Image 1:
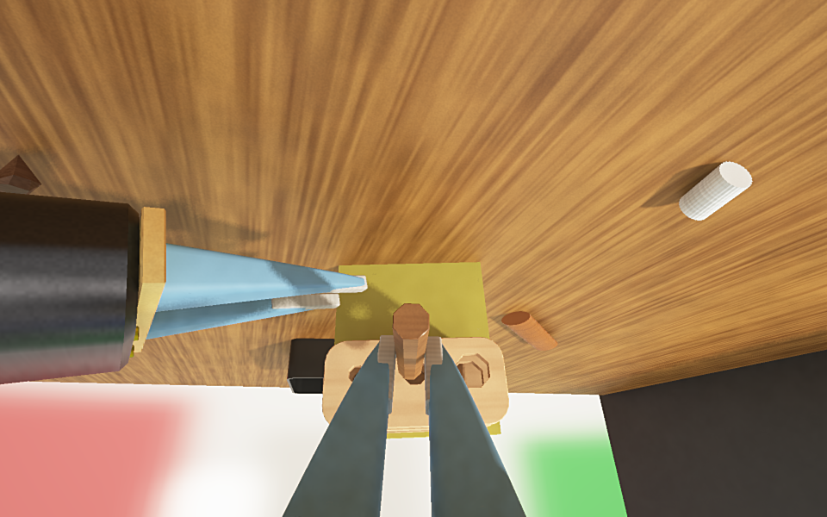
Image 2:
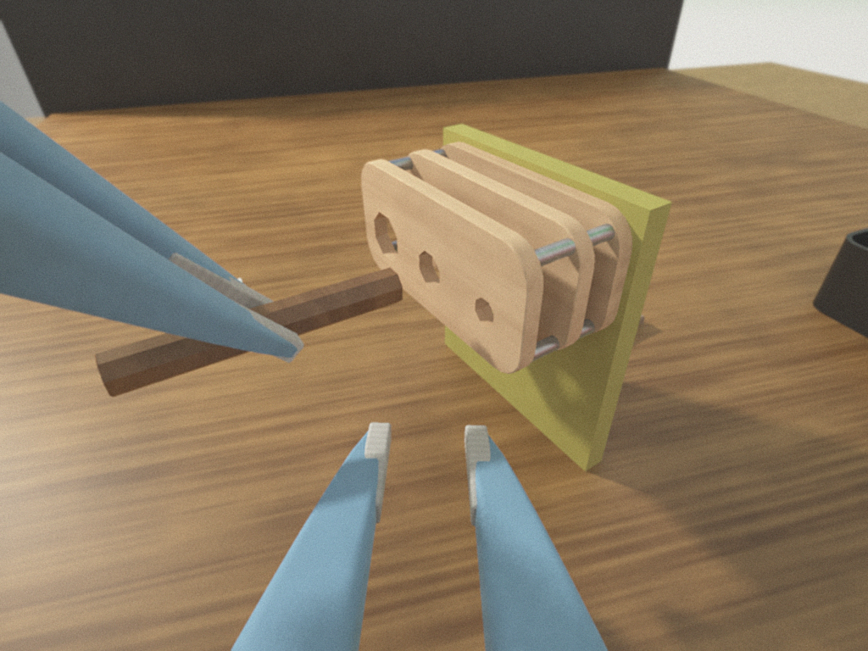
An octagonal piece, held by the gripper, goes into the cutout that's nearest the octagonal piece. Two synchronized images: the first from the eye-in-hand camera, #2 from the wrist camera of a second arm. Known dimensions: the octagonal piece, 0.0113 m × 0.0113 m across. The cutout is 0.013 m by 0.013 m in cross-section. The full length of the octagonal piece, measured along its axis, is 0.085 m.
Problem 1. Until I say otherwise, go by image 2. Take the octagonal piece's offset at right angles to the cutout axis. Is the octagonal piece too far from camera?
No
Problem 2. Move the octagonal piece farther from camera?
Yes
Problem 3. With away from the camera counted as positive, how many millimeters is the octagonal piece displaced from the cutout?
-3 mm
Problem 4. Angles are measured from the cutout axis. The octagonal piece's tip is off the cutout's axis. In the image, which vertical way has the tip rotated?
Down
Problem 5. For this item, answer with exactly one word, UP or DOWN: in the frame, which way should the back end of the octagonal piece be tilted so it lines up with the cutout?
DOWN
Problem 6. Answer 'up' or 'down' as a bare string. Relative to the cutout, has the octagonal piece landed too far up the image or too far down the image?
down
